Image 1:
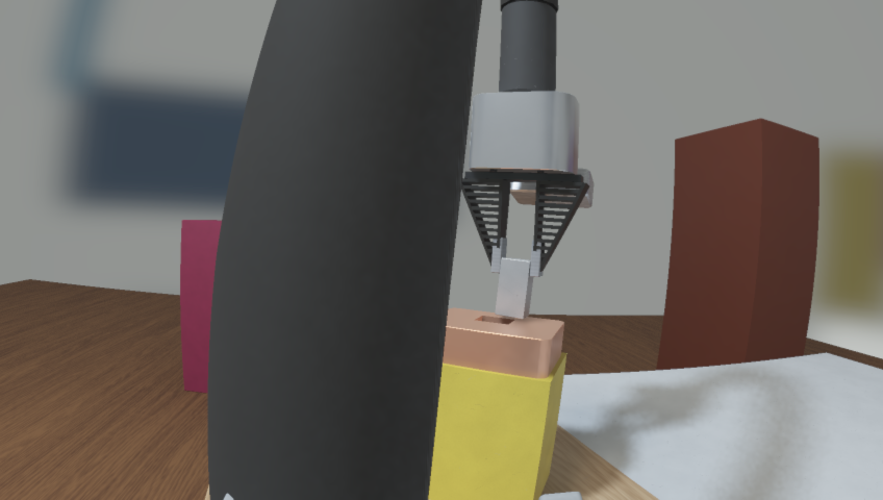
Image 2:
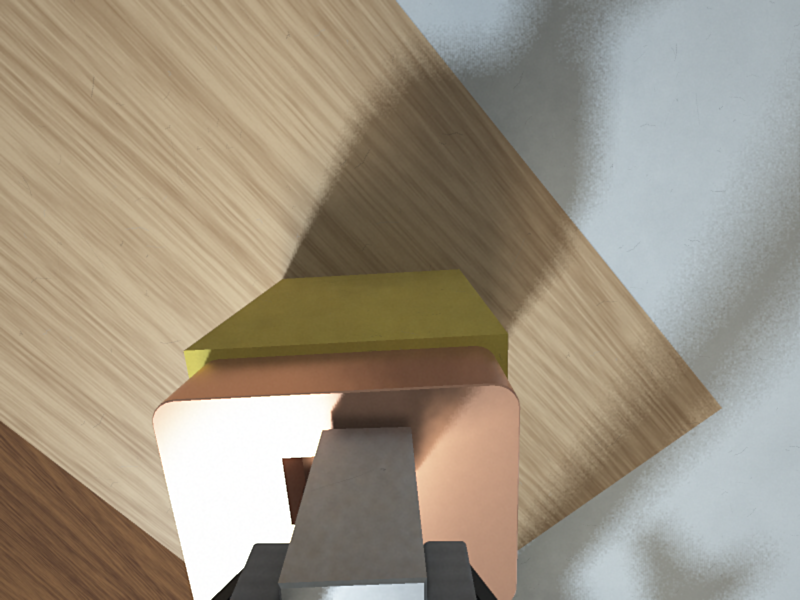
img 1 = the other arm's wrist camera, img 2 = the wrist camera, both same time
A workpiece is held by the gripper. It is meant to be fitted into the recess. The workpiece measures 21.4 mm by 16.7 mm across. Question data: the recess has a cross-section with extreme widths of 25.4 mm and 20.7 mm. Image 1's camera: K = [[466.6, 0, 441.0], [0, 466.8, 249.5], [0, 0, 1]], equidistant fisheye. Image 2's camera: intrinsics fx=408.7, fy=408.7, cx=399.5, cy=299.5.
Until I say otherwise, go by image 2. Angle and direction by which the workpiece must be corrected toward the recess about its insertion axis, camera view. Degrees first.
2° counterclockwise
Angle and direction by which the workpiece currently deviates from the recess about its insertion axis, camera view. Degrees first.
2° clockwise
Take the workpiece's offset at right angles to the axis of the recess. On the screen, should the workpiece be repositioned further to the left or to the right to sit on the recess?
It should be repositioned further to the left.
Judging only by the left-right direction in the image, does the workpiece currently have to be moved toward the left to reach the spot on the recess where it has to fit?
Yes
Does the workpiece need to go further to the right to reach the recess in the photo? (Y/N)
N
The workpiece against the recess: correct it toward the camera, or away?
away
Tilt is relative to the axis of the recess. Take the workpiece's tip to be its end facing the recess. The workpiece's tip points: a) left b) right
a
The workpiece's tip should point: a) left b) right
b
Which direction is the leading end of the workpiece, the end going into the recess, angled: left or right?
left
